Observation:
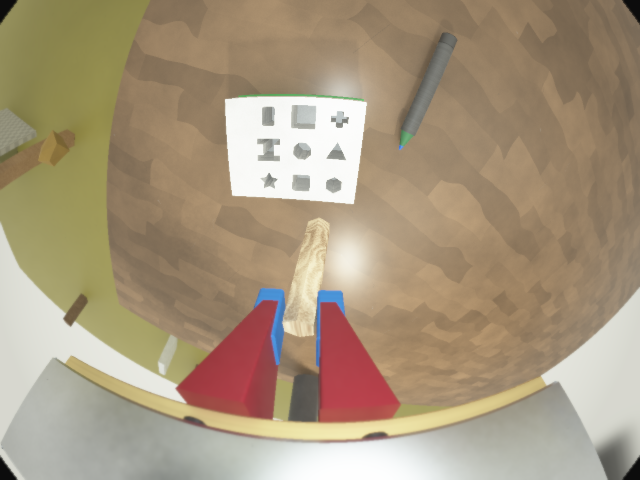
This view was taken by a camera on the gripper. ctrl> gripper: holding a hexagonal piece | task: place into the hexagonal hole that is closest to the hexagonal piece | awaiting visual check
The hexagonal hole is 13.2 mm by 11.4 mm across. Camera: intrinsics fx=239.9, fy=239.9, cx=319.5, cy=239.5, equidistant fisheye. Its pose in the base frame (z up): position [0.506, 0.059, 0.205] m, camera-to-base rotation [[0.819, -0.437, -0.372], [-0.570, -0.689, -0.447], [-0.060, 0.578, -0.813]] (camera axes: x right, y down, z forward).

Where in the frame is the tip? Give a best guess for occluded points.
[318, 227]
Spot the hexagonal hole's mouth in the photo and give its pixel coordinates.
[333, 185]
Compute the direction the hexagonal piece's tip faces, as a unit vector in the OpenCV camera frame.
[0.12, -0.65, 0.75]
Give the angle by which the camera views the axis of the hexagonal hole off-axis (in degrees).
22
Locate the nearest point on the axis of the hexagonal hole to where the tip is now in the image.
[332, 229]
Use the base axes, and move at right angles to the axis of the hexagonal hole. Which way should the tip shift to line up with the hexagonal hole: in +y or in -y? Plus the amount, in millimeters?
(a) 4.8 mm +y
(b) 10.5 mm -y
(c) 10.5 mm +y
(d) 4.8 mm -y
d
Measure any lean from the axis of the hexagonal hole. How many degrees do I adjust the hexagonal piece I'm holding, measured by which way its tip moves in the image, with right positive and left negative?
-3°
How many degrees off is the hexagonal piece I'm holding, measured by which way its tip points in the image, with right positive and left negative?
3°
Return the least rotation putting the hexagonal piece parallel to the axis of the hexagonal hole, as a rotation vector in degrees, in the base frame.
[-3, 6, 0]
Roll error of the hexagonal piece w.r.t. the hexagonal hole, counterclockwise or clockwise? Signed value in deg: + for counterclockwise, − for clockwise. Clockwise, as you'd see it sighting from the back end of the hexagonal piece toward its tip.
3
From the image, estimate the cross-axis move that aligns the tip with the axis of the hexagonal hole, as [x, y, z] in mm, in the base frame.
[5.2, -4.8, 0.0]
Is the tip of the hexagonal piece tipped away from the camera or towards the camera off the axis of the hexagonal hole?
Towards
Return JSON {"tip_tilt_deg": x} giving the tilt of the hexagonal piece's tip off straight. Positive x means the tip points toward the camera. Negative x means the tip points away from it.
{"tip_tilt_deg": 6}
